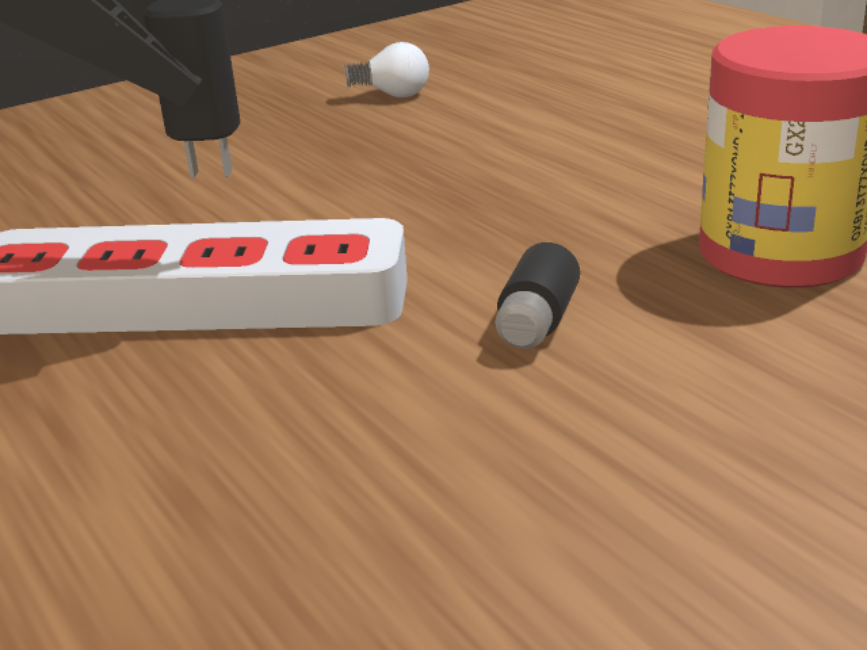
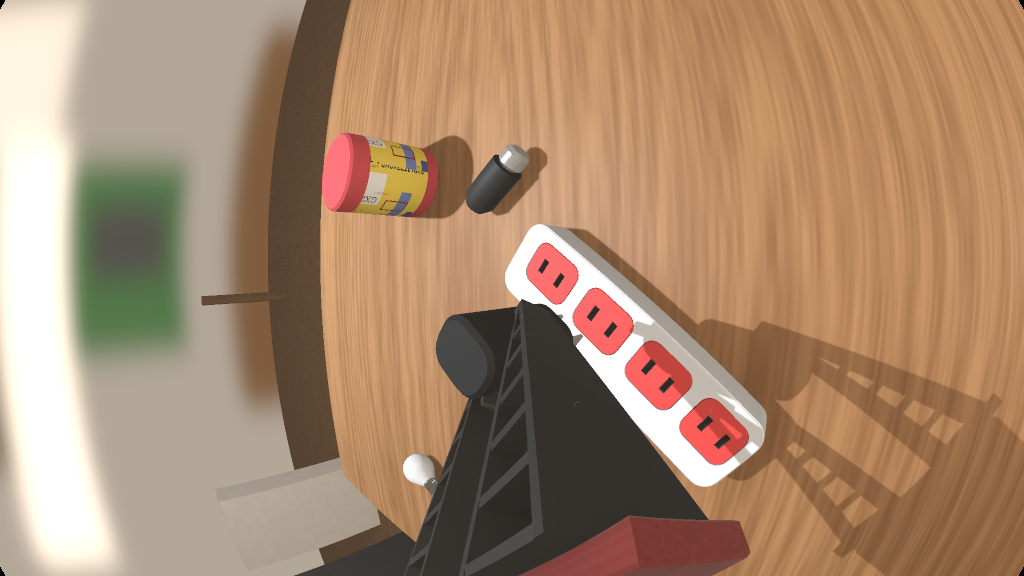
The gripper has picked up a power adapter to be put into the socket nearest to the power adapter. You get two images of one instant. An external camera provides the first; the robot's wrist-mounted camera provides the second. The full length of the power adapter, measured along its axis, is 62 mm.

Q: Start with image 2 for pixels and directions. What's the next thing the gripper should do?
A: It's lined up and straight, so push it straight in.
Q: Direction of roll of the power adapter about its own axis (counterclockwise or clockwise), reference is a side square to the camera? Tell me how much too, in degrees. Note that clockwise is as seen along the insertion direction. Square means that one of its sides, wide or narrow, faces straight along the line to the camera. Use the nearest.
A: 34° counterclockwise
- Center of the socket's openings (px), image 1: [223, 251]
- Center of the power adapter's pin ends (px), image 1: [211, 175]
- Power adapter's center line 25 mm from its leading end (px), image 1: [200, 109]
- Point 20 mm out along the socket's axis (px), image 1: [215, 203]
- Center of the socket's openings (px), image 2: [601, 321]
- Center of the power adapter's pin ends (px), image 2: [568, 330]
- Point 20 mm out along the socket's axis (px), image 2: [582, 327]
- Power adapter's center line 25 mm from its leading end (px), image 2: [534, 339]
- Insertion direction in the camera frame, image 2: [0.65, -0.05, 0.76]
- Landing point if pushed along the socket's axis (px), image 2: [601, 321]
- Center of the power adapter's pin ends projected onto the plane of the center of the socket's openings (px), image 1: [224, 251]
